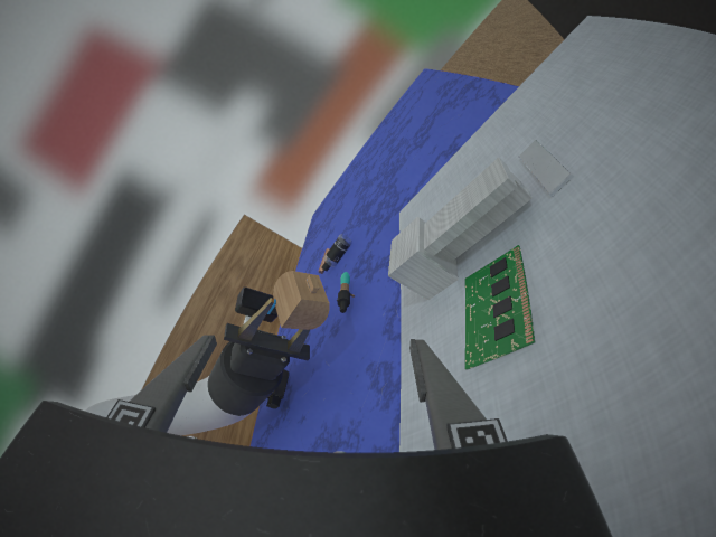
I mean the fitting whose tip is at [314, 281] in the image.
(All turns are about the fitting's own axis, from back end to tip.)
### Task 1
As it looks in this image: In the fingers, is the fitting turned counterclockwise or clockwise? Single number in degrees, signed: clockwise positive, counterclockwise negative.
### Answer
-14
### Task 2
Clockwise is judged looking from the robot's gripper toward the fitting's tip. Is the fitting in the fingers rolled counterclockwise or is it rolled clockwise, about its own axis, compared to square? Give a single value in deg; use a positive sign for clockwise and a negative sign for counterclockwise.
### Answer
14
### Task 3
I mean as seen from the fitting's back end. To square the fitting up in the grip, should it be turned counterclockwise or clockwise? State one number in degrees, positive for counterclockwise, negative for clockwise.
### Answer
14
